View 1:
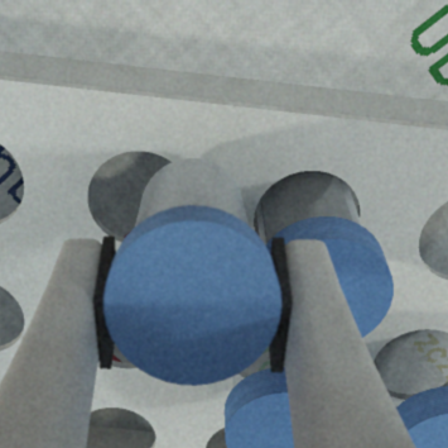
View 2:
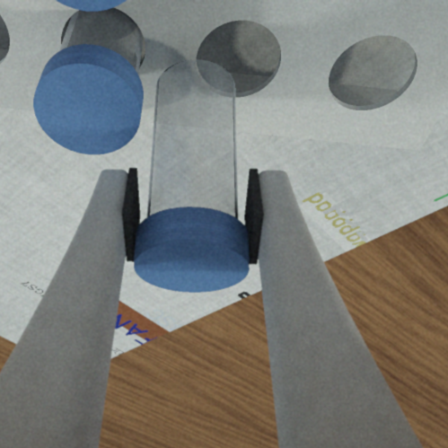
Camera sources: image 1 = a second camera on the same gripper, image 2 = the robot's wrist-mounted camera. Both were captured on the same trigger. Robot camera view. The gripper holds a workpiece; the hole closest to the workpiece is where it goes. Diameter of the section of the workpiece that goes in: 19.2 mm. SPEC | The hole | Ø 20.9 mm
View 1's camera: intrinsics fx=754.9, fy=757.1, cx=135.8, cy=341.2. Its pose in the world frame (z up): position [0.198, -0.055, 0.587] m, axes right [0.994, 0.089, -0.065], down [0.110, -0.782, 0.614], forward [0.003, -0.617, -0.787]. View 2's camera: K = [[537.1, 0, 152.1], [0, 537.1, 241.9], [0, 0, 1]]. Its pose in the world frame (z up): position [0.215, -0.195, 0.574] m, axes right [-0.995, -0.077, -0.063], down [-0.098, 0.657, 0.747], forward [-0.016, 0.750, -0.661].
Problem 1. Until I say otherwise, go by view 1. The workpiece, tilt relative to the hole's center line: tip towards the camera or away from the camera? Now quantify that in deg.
away, 13 deg
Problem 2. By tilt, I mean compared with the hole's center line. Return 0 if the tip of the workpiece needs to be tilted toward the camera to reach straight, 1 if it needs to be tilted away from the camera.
0
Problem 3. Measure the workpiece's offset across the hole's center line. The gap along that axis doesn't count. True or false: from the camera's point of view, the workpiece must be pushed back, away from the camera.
True
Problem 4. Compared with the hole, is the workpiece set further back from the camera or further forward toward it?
Further forward
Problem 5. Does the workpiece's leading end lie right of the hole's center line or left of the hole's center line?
right
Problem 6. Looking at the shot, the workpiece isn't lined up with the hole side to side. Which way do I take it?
Left
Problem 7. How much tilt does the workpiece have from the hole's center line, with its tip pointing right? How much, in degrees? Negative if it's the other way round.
1
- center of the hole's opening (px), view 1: (139, 200)
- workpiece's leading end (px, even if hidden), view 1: (191, 208)
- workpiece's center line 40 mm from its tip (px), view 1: (191, 282)
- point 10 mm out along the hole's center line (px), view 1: (136, 225)
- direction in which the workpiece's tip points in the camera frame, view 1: [0.07, -0.42, 0.91]
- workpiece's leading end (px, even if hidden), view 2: (195, 87)
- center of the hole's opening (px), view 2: (238, 61)
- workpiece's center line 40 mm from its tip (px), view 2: (192, 229)
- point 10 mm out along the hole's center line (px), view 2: (239, 83)
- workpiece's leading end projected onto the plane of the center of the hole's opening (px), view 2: (195, 70)
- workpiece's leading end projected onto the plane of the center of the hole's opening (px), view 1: (191, 189)
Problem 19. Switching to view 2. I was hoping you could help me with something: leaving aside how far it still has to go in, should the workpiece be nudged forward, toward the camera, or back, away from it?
forward
